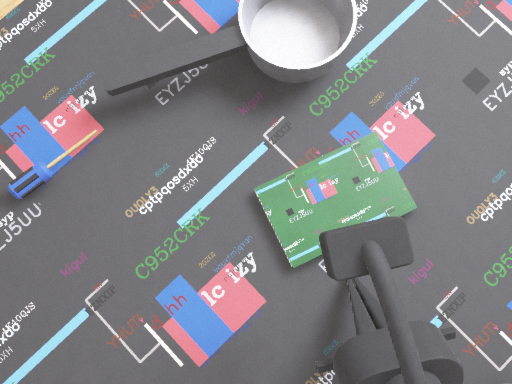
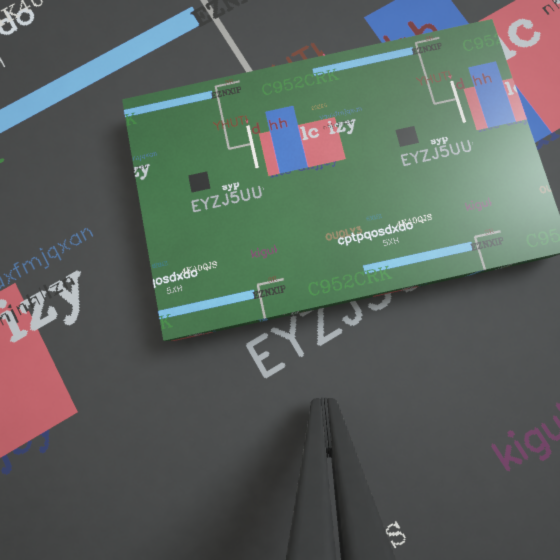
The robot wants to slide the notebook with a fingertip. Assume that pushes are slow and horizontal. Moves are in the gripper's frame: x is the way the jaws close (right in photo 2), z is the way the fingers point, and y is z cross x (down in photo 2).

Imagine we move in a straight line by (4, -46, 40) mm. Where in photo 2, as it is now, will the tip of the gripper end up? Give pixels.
(331, 219)

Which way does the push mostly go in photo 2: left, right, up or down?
up

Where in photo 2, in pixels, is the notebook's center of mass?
(334, 178)

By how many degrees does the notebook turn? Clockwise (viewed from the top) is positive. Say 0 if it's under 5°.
0
